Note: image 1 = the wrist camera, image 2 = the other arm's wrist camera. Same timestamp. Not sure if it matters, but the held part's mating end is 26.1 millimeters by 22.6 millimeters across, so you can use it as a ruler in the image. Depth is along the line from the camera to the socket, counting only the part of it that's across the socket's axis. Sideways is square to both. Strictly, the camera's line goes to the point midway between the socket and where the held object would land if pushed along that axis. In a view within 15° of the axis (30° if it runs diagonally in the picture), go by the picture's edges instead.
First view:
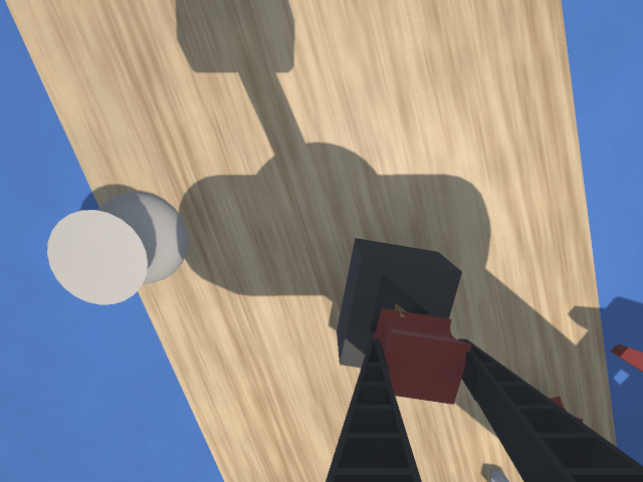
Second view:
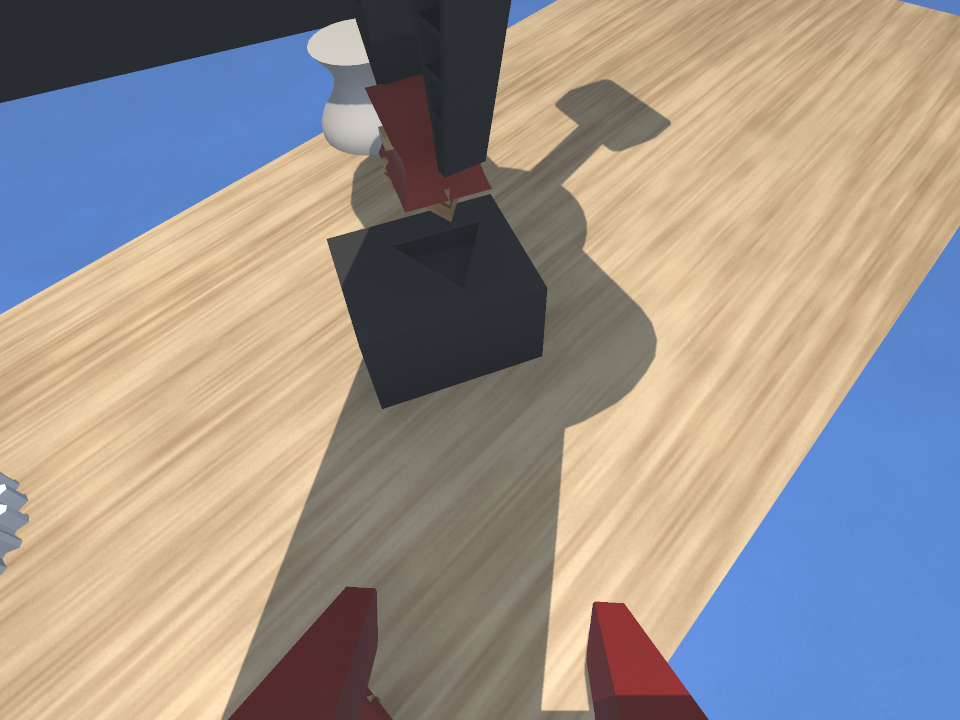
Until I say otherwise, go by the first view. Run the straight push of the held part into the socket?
Yes. It's lined up and straight, so push it straight in.
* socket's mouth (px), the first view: (394, 308)
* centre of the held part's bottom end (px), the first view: (405, 331)
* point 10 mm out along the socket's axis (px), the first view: (398, 316)
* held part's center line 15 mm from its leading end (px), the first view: (413, 349)
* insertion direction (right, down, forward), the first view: [0.00, -0.24, 0.97]
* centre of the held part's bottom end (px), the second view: (436, 193)
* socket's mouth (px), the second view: (444, 249)
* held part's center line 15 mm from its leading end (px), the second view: (430, 149)
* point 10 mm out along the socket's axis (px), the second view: (441, 226)
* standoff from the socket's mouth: 23.7 mm
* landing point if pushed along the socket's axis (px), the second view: (443, 250)
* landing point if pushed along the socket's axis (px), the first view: (394, 309)
